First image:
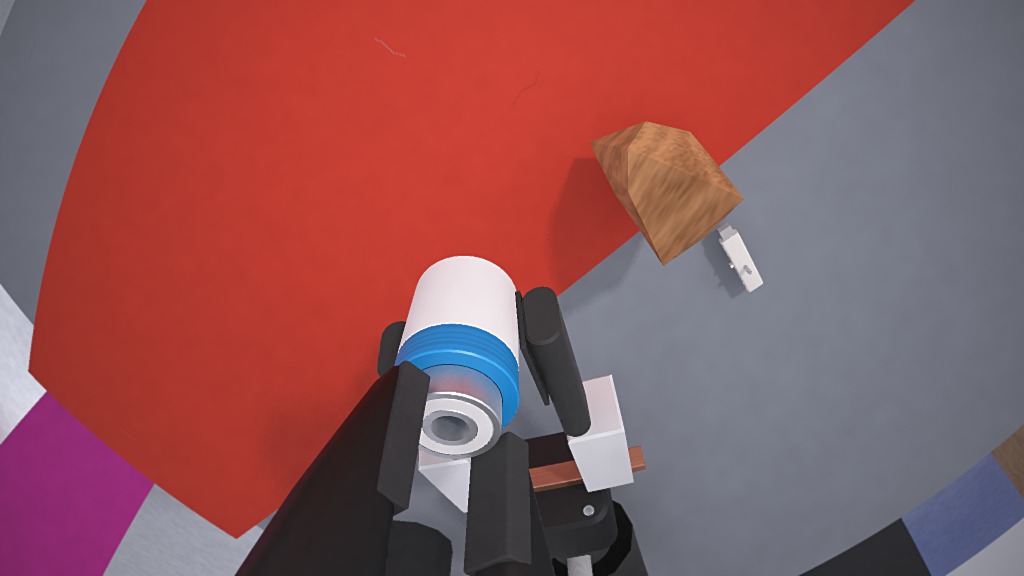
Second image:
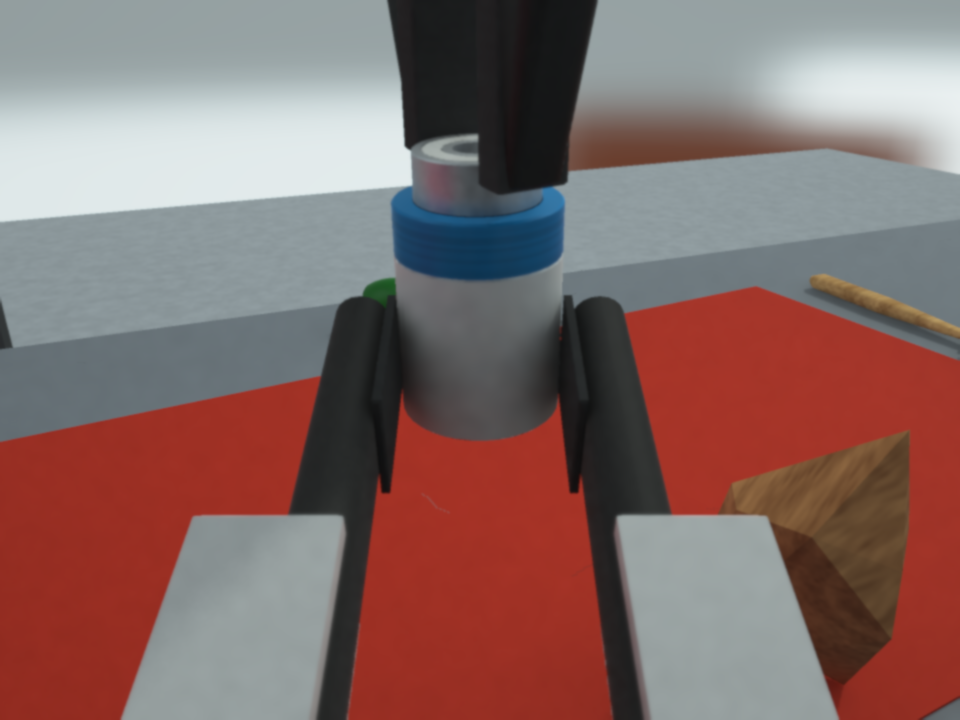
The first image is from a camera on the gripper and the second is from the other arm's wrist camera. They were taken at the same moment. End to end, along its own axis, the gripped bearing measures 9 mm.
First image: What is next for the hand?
It's lined up and straight, so guide it straight in.
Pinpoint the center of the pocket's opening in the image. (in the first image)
[453, 400]
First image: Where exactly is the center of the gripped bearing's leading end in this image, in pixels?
[453, 401]
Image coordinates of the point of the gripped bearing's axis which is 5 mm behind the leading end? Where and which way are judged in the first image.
[451, 416]
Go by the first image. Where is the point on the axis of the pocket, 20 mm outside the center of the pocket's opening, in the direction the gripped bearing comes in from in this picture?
[445, 466]
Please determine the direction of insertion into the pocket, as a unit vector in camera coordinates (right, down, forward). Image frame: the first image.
[0.00, -0.55, 0.84]
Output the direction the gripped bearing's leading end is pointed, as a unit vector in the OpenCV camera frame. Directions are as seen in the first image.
[0.00, -0.55, 0.84]
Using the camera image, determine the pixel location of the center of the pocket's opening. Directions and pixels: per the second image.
[477, 197]
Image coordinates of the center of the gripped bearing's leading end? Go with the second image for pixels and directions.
[477, 196]
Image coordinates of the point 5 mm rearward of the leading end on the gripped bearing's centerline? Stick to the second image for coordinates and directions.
[477, 169]
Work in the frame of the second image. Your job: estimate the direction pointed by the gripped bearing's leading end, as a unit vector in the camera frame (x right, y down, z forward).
[0.01, 0.89, 0.46]
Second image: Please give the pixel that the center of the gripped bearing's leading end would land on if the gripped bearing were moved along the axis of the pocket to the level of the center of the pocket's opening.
[477, 197]
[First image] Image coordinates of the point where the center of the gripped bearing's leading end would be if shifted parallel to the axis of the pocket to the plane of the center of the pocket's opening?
[453, 400]
